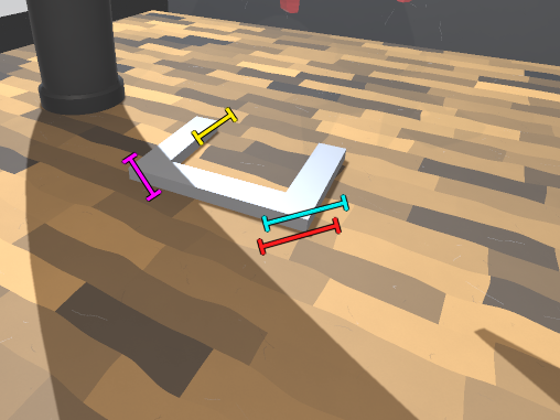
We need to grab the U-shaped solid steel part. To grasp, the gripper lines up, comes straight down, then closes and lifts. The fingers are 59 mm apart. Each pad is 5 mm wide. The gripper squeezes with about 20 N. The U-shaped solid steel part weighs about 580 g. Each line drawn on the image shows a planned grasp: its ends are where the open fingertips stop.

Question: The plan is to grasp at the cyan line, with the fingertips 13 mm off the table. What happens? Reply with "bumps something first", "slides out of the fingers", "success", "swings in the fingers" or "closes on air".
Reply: closes on air
